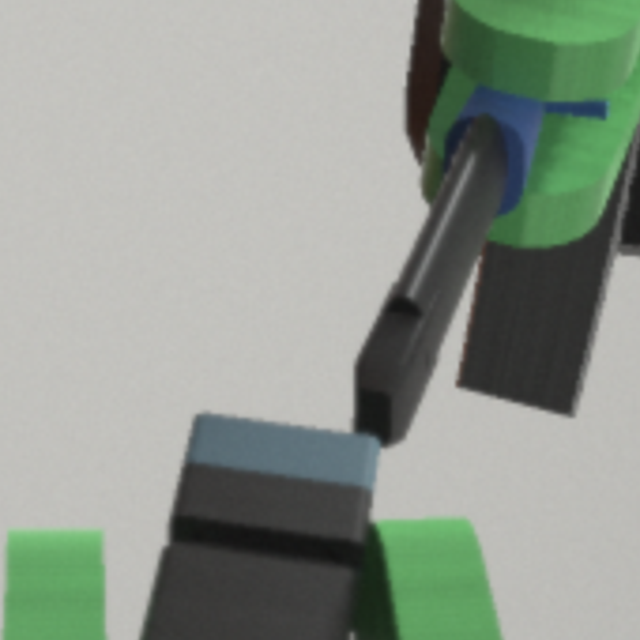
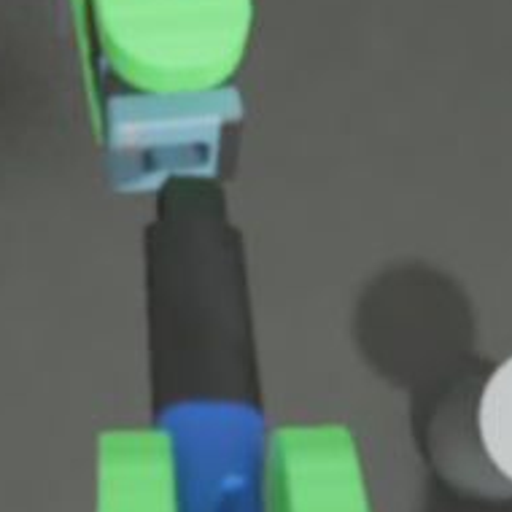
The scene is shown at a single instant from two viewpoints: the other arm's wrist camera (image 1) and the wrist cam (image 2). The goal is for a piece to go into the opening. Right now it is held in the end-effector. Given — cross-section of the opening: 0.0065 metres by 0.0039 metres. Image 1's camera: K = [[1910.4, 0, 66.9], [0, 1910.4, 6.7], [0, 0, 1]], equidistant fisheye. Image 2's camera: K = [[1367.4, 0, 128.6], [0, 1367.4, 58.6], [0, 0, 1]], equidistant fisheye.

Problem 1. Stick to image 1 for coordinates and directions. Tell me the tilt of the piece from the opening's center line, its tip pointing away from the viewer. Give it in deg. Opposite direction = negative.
-6.6
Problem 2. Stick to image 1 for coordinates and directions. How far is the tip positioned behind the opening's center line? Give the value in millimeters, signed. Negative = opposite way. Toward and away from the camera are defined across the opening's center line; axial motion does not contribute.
0
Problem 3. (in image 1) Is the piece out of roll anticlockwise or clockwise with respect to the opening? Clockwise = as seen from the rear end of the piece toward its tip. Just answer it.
clockwise
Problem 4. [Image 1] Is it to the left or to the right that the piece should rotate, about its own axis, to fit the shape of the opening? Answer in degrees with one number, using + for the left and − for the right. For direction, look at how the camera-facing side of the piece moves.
-5.7
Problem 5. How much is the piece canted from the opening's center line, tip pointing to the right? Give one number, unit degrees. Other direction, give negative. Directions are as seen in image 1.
-10.9
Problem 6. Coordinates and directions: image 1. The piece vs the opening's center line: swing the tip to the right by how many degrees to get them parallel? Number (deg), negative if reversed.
10.9
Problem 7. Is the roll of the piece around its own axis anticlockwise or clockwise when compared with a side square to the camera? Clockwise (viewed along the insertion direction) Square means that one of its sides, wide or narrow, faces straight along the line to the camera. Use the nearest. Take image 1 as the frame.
clockwise
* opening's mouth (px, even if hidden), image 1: [280, 495]
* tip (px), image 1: [372, 419]
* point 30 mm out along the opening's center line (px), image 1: [345, 139]
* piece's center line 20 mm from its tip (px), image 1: [458, 225]
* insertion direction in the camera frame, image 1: [-0.22, 0.57, -0.79]
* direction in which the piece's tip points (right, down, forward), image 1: [-0.40, 0.44, -0.81]
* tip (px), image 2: [189, 183]
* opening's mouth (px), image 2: [176, 157]
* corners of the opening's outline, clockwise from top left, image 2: [142, 146], [212, 140], [209, 167], [140, 173]
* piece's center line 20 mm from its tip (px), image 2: [203, 354]
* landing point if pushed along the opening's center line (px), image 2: [177, 127]
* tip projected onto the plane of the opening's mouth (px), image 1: [358, 508]
